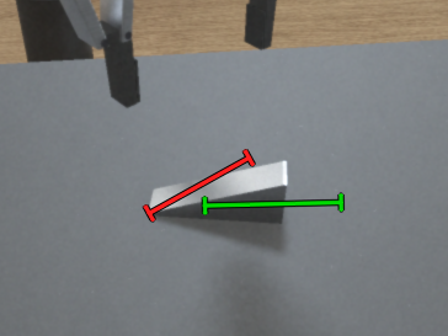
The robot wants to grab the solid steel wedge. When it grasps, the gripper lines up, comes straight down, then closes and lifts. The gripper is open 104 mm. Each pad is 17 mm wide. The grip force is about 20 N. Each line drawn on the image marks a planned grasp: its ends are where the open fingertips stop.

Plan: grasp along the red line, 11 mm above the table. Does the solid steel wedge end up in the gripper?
No.
